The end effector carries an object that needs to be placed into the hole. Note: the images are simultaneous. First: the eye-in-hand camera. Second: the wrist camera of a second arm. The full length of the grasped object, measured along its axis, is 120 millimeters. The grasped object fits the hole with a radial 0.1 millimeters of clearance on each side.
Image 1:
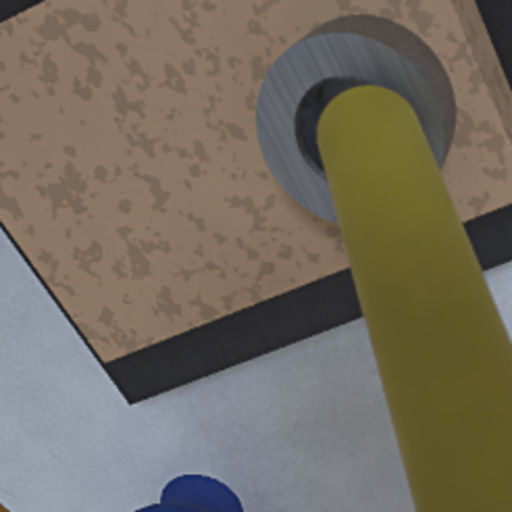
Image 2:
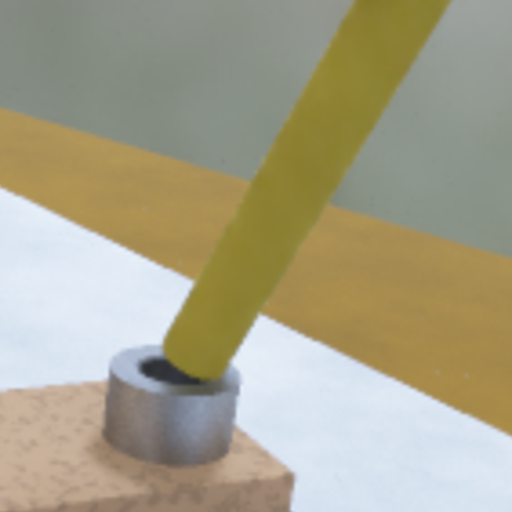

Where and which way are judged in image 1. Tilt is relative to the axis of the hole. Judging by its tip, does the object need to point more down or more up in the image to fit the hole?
down
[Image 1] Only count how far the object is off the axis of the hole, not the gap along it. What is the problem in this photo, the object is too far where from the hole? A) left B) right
B
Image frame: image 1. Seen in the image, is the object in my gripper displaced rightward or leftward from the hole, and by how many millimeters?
Rightward, 3.5 mm
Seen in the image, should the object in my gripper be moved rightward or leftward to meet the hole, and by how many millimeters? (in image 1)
Leftward, 3.5 mm
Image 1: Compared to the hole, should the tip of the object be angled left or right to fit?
Right.
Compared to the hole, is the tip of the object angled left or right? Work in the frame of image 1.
Left.
